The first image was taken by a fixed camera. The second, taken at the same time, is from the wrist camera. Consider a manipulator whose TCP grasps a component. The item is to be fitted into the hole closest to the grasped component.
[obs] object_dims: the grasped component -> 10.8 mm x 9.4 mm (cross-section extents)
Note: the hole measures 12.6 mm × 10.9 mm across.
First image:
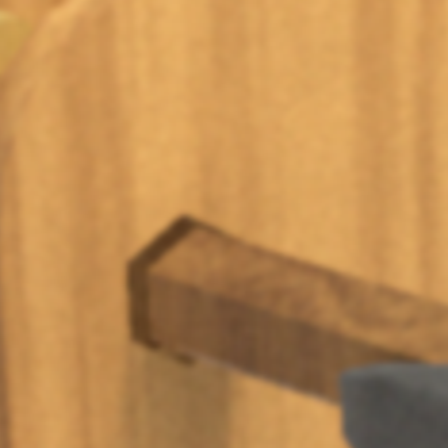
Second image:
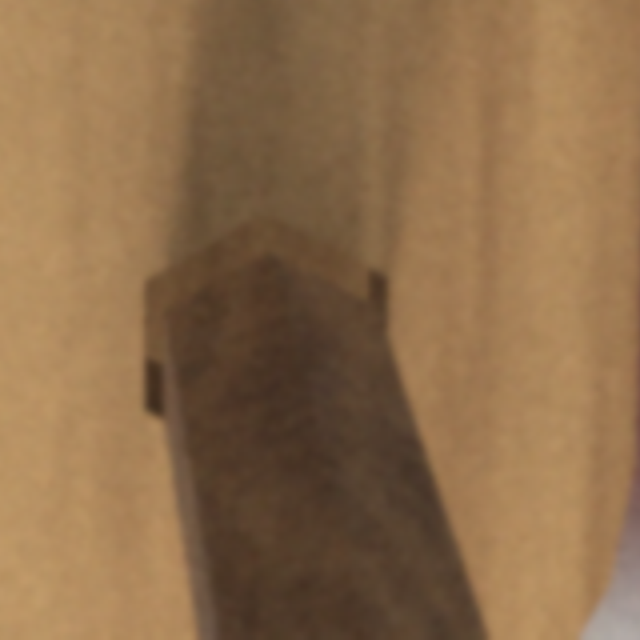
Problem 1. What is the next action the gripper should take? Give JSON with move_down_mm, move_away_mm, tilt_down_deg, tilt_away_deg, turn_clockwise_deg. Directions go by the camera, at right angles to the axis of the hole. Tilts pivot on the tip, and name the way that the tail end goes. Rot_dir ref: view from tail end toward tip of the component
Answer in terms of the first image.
{"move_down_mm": 0.0, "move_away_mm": 0.0, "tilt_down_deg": 0, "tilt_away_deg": 0, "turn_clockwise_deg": 0}
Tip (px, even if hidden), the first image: (196, 293)
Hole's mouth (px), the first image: (186, 290)
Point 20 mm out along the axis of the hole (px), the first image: (325, 335)
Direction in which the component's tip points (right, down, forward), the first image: [-0.51, -0.22, 0.83]
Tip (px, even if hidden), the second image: (268, 358)
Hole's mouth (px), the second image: (265, 343)
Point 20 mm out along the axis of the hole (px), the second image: (325, 594)
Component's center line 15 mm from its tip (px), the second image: (312, 542)
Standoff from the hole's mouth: 1.4 mm
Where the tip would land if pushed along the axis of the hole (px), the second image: (265, 343)
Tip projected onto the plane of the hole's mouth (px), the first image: (186, 290)
